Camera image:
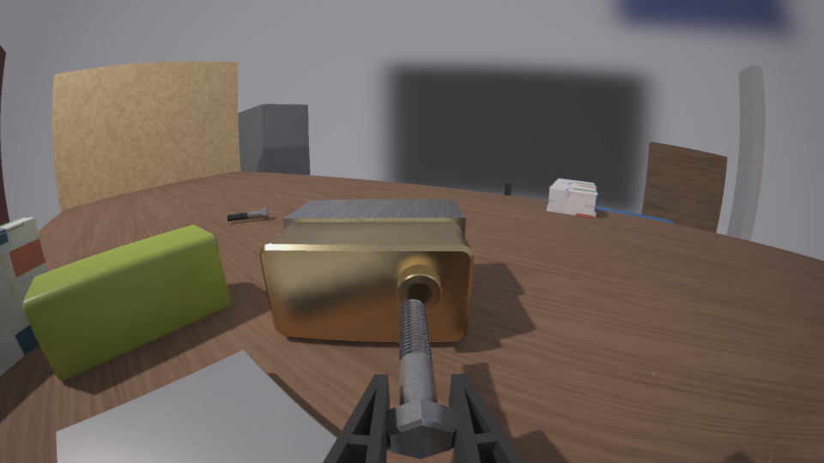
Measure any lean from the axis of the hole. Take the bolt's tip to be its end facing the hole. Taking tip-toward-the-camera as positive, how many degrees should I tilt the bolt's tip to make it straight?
-1.8 degrees
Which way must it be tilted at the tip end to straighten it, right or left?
right
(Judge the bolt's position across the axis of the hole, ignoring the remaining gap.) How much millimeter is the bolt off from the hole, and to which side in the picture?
2.3 mm to the left
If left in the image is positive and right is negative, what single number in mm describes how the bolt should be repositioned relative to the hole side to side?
-2.3 mm
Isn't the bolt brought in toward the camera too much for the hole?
No
